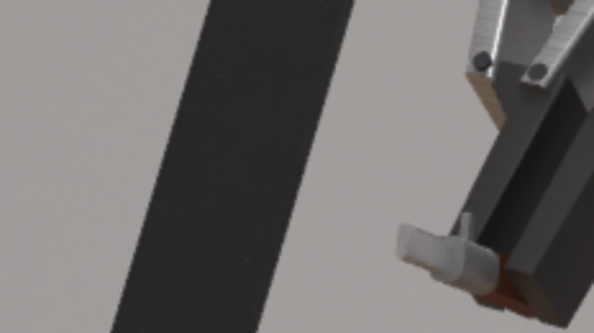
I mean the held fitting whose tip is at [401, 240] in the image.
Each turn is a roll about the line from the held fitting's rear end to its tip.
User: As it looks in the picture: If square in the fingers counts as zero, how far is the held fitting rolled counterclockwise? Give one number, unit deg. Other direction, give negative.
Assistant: 13.2

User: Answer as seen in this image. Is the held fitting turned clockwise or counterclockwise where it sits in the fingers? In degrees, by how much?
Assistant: 13.2 deg counterclockwise
